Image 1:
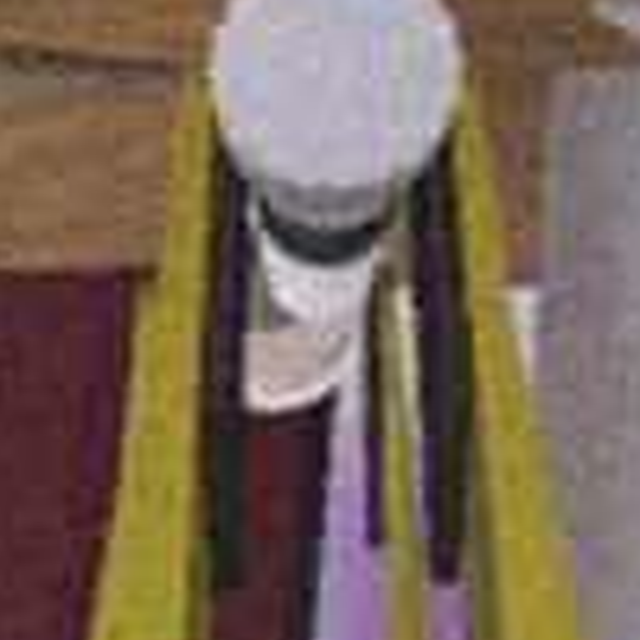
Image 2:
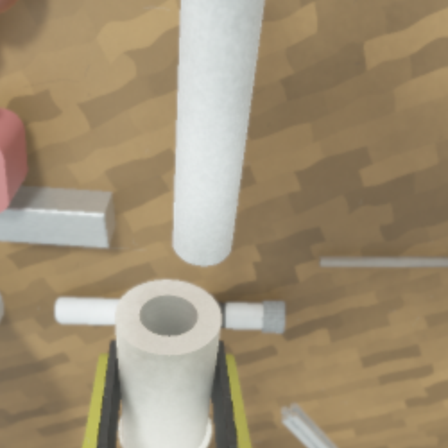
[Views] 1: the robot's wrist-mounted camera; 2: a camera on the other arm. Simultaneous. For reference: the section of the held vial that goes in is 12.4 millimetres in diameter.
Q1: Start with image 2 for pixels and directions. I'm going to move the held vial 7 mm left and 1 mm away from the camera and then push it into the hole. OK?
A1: Yes. It's already straight, so go ahead.
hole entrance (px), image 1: [266, 275]
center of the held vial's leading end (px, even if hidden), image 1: [320, 268]
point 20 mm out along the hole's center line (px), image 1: [263, 256]
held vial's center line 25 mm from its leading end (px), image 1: [322, 241]
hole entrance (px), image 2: [168, 315]
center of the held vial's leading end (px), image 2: [201, 249]
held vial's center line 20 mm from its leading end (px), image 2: [209, 163]
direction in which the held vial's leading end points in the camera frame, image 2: [-0.11, 0.67, 0.73]
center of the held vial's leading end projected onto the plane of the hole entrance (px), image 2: [195, 320]
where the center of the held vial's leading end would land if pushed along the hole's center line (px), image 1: [318, 288]
